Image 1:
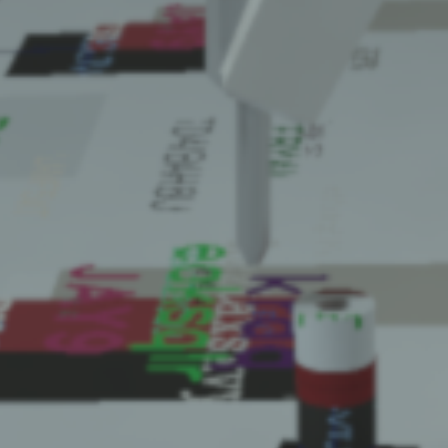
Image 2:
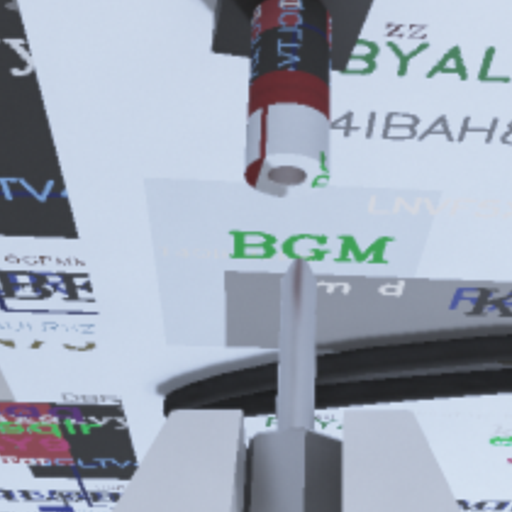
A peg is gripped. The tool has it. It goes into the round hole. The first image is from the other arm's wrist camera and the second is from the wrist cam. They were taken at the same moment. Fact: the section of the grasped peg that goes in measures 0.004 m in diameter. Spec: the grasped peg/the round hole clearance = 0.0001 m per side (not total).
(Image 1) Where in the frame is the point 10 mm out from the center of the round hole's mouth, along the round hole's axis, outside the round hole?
(332, 223)
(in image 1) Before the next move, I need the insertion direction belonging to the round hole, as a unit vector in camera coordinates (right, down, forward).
[0.06, 0.92, 0.40]
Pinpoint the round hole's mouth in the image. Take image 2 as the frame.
(287, 176)
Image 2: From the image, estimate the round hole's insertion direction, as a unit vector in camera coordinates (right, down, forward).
[0.00, -0.86, 0.50]
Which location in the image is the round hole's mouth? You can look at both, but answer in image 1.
(334, 303)
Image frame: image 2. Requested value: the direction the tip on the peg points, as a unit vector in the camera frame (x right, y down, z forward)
[0.00, -0.85, 0.53]
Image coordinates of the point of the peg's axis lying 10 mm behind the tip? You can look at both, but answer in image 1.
(253, 181)
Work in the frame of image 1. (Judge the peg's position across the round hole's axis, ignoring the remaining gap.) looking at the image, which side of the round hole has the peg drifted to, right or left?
left
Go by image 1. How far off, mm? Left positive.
9 mm
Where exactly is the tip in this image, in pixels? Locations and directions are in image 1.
(253, 263)
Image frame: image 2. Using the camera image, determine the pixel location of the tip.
(299, 262)
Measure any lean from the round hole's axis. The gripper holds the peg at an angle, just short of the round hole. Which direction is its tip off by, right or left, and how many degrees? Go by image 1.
Left, 2 degrees
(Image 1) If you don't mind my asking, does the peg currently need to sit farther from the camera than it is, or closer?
farther
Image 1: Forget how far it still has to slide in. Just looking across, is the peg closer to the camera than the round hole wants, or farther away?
closer
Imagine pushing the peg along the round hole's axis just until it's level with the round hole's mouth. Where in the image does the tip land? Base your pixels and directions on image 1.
(255, 311)
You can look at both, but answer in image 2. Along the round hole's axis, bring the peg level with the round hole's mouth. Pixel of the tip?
(301, 216)
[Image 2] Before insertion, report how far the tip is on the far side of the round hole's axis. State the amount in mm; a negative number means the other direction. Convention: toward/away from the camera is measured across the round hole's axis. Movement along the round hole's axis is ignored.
9
